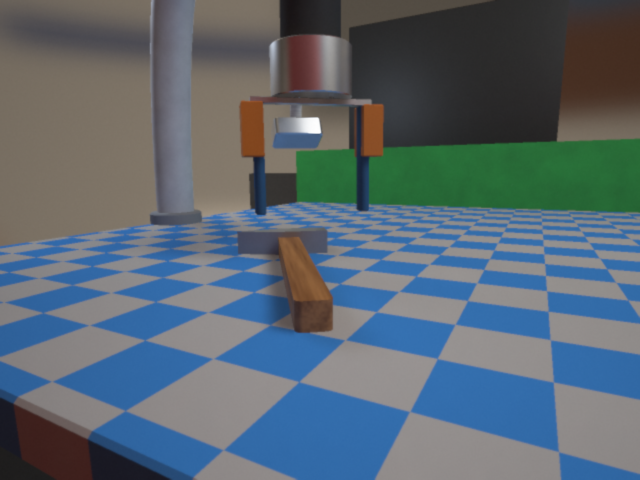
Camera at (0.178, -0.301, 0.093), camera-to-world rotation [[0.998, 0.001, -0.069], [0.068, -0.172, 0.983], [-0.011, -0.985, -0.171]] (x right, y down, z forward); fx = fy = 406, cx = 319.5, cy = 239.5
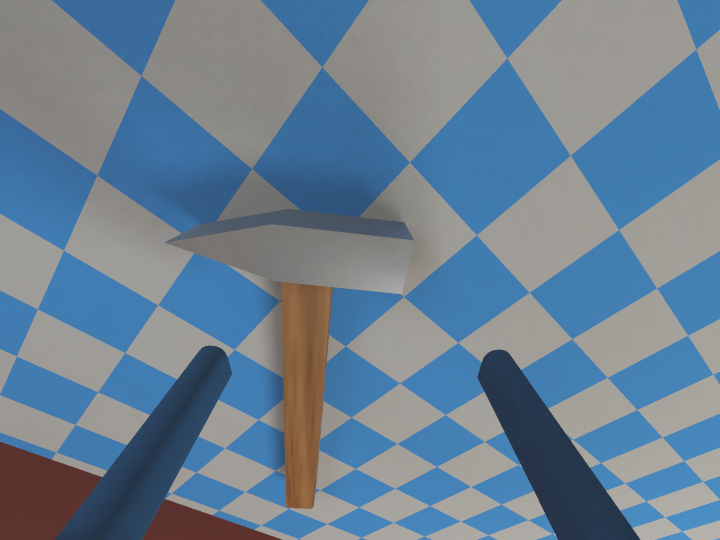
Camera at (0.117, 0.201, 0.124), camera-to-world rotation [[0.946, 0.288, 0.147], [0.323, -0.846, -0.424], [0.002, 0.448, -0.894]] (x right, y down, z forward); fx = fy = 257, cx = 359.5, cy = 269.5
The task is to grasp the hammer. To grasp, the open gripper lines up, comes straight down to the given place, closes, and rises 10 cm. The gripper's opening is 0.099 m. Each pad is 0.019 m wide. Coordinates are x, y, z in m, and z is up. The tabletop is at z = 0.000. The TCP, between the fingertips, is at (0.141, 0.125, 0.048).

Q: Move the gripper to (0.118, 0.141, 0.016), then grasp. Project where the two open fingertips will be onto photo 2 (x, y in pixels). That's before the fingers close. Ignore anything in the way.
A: (216, 273) and (425, 277)

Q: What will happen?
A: It's held firmly, and lifts cleanly.

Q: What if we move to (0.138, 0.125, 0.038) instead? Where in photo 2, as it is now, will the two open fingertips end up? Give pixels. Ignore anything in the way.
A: (235, 342) and (464, 345)

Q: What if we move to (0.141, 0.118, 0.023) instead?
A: (252, 332) and (450, 335)
